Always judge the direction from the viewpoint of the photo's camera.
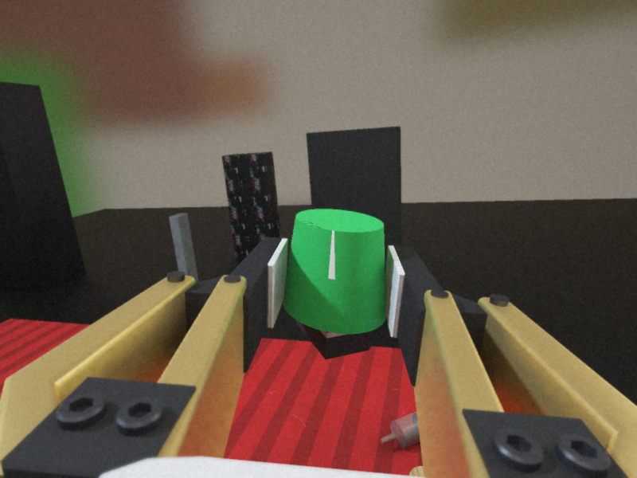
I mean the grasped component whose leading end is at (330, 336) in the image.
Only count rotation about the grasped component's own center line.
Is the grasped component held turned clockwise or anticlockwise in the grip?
anticlockwise
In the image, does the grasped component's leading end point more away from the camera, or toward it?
away
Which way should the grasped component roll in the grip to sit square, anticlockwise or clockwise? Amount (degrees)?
clockwise, 28 degrees
